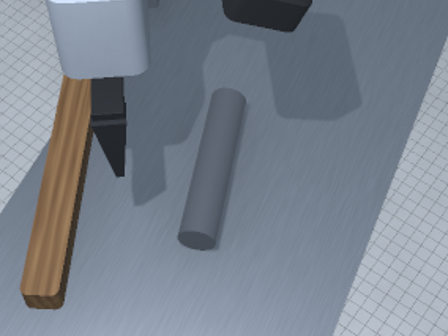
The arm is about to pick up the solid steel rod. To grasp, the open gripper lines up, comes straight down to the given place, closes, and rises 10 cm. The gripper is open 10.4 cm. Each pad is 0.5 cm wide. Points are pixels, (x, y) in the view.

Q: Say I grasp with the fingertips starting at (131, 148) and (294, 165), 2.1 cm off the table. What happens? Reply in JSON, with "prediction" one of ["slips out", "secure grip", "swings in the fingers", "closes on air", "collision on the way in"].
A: {"prediction": "slips out"}
